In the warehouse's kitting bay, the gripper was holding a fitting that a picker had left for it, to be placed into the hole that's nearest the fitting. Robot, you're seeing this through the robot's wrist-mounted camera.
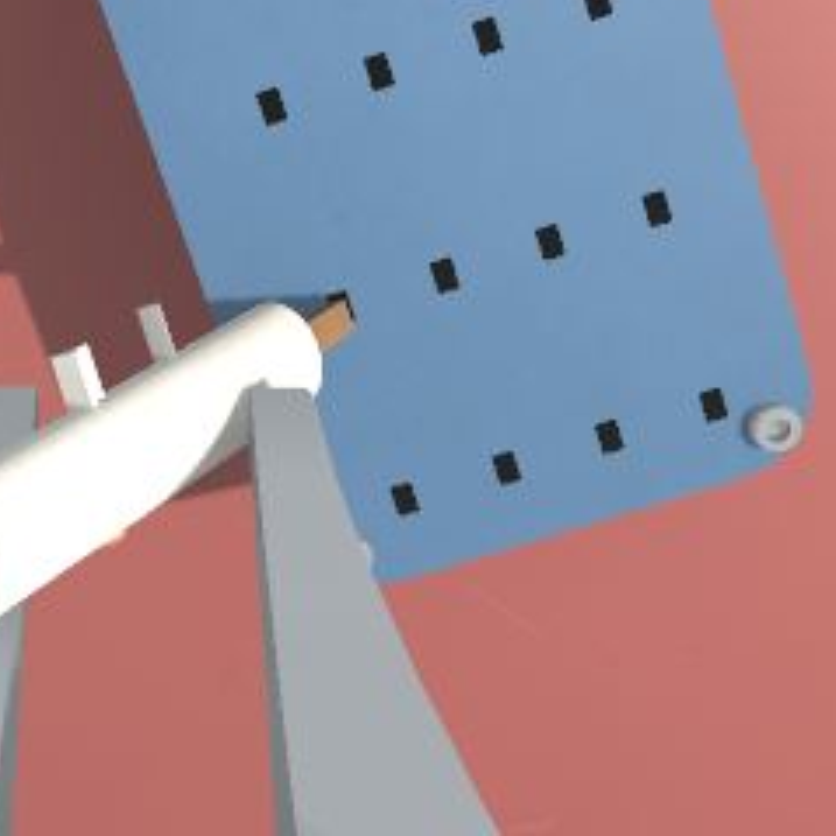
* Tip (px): (341, 316)
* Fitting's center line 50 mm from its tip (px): (73, 484)

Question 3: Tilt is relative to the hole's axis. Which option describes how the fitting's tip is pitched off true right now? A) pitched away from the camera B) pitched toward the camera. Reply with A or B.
A

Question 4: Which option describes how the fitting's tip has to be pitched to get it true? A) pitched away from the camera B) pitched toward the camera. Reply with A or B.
B
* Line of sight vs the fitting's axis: 33.0 degrees

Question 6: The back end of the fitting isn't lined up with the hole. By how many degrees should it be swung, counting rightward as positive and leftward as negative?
+31.3°

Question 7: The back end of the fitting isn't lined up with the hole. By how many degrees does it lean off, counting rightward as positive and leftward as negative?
-31.3°
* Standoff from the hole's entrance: 2 mm

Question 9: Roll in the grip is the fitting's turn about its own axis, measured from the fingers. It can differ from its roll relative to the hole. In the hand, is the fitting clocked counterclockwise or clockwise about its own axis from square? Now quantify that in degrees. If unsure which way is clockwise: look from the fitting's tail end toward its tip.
Counterclockwise, 22.7 degrees

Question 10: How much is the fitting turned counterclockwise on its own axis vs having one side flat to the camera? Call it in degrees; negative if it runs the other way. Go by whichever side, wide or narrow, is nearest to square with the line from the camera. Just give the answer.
-15.9
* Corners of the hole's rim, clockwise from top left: (323, 296), (345, 289), (356, 320), (334, 327)
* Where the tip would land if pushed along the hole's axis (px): (339, 308)
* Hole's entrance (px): (340, 308)
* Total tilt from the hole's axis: 34.0 degrees
